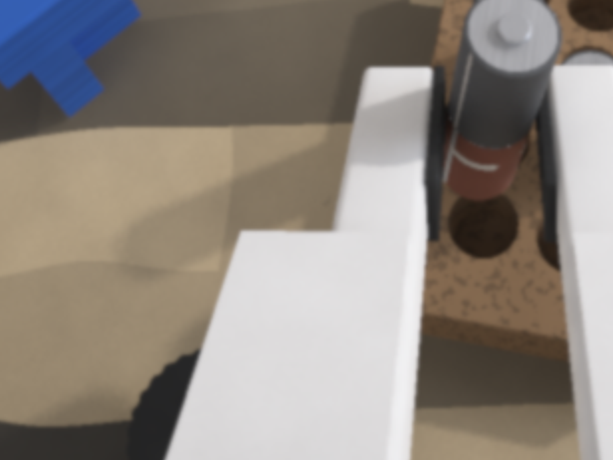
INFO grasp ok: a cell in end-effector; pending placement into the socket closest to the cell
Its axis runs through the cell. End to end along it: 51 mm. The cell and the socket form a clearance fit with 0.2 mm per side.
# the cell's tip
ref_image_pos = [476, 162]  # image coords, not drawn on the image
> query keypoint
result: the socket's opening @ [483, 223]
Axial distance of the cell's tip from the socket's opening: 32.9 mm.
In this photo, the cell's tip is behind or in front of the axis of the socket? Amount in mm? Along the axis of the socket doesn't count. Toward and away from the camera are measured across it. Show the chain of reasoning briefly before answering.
Tip at [476, 162], socket at [483, 223]
Gap along the axis ≈ 32.9 mm
Pushed straight in, it lands at [480, 221]
Its miss has a component of 2.2 px away from the viewer
Scale that way ≈ 4.79 px/mm
Offset = 2.2 / 4.79 = 0.5 mm
So: Behind, 0.5 mm

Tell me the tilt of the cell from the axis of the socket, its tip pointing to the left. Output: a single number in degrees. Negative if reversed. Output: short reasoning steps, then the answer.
Tip at [476, 162]
50 mm back along its center line: [513, 31]
If it were straight, that would be at [467, 33]
The difference has a component of 45.3 px to the right
At about 7.0 px/mm, that's 45.3 / 7.0 = 6.5 mm
Its tail end leans asin(6.5 / 50) = 7° that way, so its tip points to the left
So: 7

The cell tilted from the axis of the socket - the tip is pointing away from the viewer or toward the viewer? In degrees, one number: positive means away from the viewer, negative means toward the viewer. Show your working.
If it were straight, the cell would be seen about 21° from end-on
It's seen about 22° from end-on
Its tail end leans 22 - 21 = 1° away from the viewer, so its tip points toward the viewer
So: -1
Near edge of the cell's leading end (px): [478, 200]
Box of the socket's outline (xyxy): [447, 188, 519, 259]
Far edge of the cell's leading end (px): [474, 125]
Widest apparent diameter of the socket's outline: 72 px
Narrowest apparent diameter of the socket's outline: 70 px
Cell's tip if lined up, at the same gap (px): [479, 164]
